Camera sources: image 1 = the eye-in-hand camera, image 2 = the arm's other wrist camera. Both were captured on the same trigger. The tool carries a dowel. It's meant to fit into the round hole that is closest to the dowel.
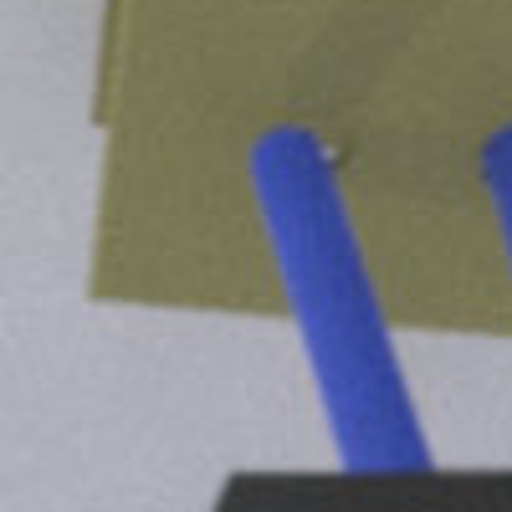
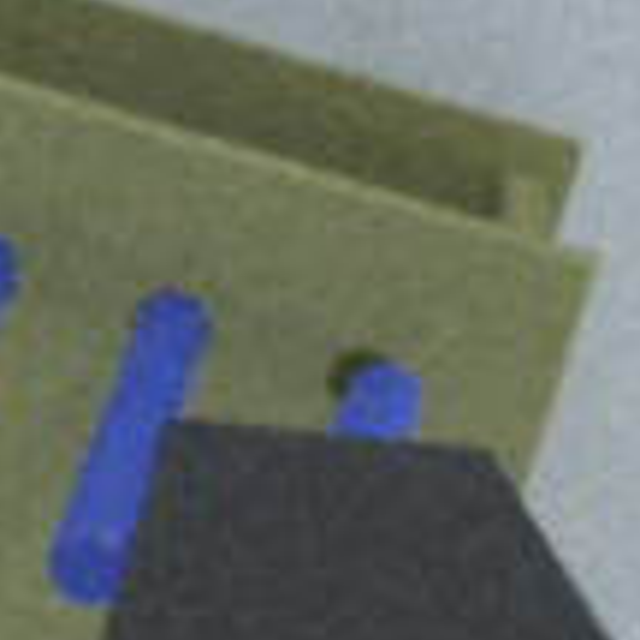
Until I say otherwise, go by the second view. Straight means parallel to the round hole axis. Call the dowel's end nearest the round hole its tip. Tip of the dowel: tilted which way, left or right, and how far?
6° to the right
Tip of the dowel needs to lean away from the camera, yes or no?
No
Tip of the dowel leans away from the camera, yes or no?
Yes
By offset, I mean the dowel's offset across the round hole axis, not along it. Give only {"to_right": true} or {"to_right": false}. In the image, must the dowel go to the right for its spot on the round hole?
{"to_right": false}
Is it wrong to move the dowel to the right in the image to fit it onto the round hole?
Yes
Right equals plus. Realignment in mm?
-1.6 mm
